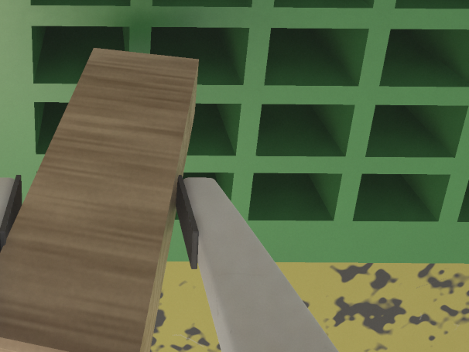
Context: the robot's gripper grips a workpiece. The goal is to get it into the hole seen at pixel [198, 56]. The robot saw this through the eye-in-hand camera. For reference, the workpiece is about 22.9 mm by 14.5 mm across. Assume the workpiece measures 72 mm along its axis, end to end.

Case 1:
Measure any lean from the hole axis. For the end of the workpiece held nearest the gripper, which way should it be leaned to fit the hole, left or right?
right
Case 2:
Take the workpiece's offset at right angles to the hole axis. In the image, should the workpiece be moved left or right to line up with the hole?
Right
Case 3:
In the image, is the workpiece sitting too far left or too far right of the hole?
Left
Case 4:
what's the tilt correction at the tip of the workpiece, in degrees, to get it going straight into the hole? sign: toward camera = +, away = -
-7°
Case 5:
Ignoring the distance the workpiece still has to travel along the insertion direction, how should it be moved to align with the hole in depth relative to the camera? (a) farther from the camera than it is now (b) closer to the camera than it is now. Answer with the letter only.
a
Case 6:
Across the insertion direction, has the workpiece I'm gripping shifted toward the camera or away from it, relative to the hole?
It has shifted toward the camera.
